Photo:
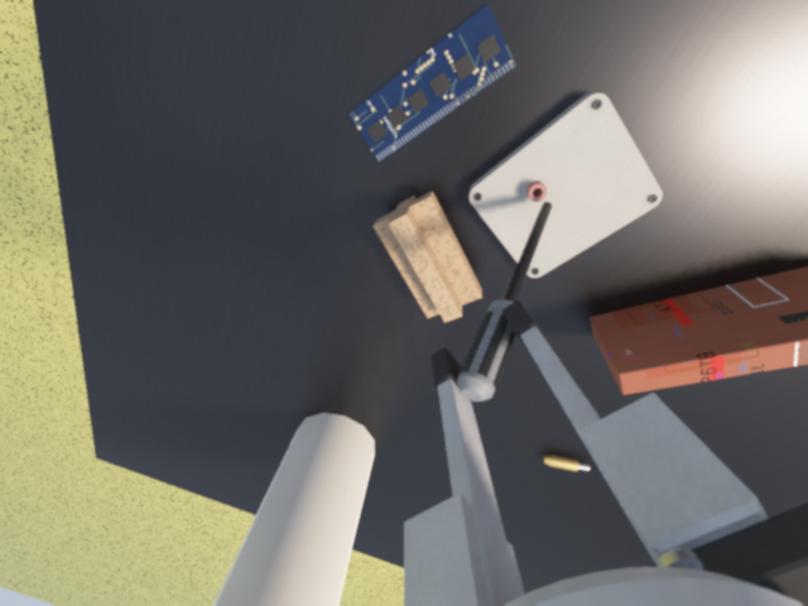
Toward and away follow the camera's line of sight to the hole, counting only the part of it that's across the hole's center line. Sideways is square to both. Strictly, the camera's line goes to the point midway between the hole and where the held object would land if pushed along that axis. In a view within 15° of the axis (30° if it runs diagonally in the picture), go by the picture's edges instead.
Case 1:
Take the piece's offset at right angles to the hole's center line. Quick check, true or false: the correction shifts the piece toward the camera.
True
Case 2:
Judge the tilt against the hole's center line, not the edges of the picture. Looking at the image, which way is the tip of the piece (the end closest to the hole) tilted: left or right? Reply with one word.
right
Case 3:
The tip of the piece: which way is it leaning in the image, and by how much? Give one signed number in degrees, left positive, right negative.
-24.0°
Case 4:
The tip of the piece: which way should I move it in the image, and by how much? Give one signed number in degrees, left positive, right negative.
24.0°
